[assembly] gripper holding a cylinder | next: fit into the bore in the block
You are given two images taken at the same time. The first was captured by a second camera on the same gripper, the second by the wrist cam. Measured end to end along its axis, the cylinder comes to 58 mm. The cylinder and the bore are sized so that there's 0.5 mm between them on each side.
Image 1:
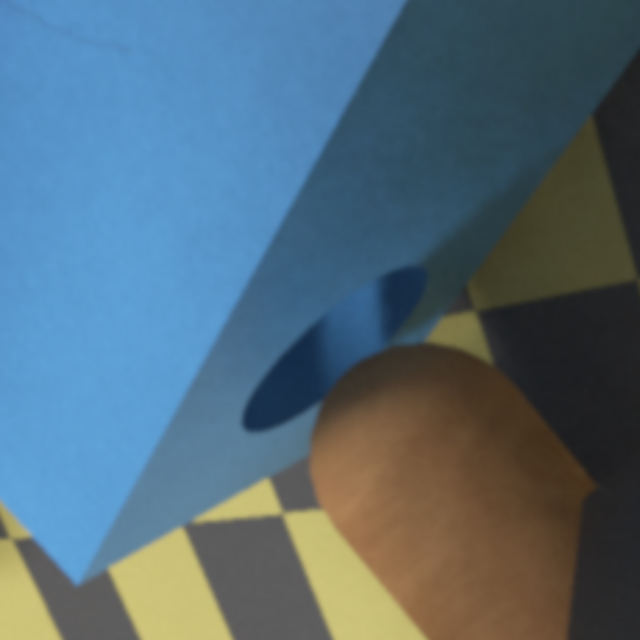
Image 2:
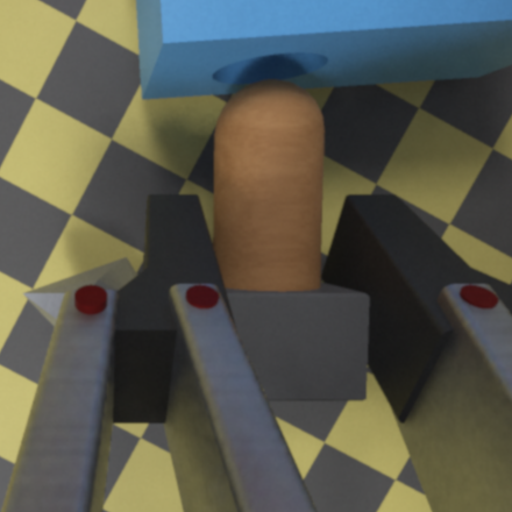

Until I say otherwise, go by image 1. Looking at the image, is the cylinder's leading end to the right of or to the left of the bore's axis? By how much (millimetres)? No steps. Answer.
0.0 mm

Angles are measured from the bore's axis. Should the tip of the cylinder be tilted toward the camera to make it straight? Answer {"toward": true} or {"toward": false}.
{"toward": false}

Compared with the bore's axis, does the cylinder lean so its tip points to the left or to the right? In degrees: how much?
3° right

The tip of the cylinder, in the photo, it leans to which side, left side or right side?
right
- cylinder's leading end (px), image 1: (354, 370)
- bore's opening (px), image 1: (336, 351)
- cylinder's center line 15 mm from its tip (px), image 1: (463, 504)
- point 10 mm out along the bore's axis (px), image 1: (414, 436)
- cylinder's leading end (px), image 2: (269, 81)
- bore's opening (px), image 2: (268, 69)
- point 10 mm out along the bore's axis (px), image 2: (270, 123)
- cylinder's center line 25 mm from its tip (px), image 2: (266, 213)
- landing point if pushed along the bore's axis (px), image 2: (268, 69)
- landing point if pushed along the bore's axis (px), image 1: (336, 351)
